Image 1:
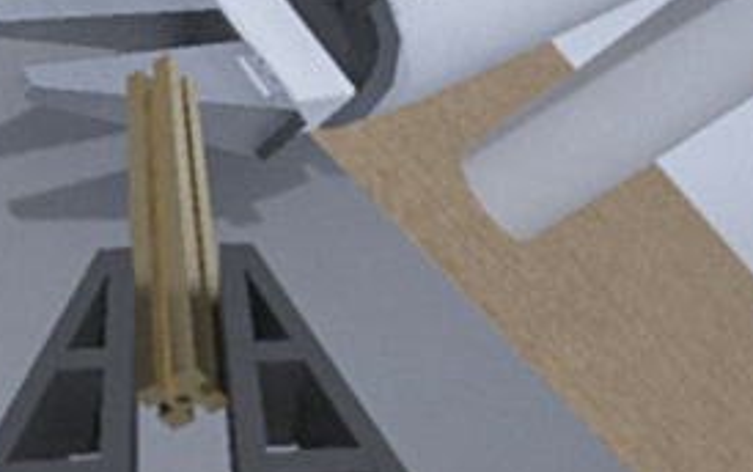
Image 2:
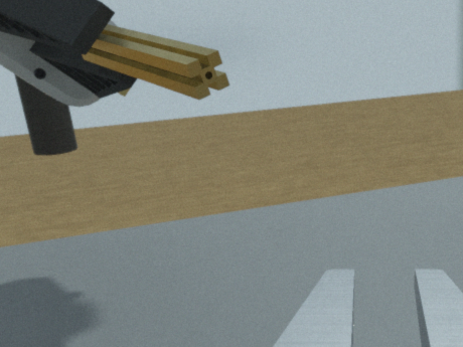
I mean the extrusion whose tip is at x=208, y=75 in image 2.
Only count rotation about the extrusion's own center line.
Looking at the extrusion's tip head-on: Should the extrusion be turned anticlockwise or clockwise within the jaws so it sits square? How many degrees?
Anticlockwise, 31 degrees

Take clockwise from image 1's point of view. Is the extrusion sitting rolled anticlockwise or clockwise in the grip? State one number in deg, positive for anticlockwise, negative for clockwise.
31

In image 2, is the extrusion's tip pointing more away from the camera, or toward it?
Toward
